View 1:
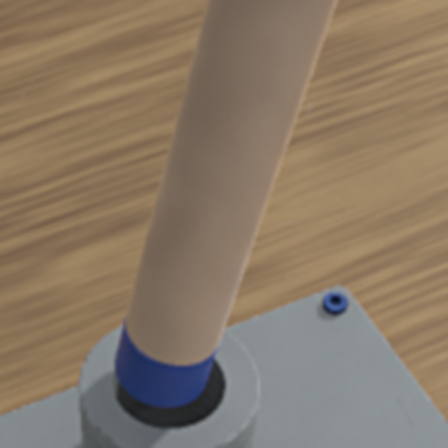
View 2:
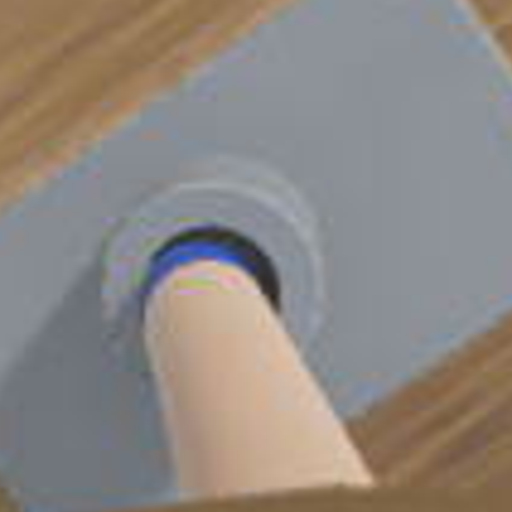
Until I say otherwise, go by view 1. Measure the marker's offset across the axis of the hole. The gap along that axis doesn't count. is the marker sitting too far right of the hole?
no
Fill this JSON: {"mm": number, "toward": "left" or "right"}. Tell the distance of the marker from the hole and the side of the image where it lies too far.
{"mm": 1.9, "toward": "left"}
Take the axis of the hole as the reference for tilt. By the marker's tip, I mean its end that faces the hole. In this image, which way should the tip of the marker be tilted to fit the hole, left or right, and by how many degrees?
Right, 10 degrees
